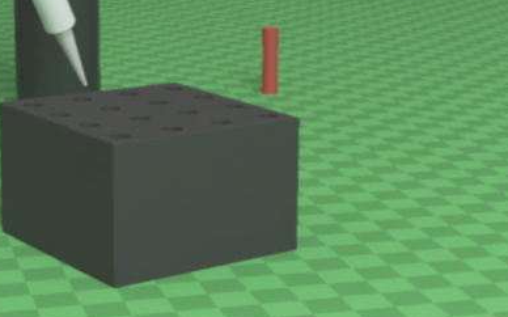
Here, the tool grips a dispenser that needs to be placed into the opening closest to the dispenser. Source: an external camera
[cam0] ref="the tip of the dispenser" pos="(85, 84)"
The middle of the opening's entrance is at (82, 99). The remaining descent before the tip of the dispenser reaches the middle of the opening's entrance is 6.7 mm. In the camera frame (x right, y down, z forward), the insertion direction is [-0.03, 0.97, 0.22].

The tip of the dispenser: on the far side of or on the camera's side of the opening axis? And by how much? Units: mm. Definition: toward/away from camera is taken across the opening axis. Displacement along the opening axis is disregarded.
Can't tell exactly from this view: somewhere between 3.0 mm to the camera's side and 11.0 mm to the far side. I'd look again from closer, or from another side.

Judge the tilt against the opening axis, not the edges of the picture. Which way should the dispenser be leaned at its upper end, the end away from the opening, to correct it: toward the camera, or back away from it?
Back away from it

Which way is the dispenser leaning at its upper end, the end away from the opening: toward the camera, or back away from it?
Toward the camera

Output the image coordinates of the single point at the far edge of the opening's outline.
(82, 97)

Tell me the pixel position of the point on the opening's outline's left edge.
(72, 99)

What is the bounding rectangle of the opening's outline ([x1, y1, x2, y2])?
[72, 97, 91, 101]

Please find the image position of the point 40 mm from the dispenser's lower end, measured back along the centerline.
(55, 13)

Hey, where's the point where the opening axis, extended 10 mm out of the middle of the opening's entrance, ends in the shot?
(81, 78)

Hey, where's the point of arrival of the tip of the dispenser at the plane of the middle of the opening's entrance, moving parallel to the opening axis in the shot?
(85, 99)
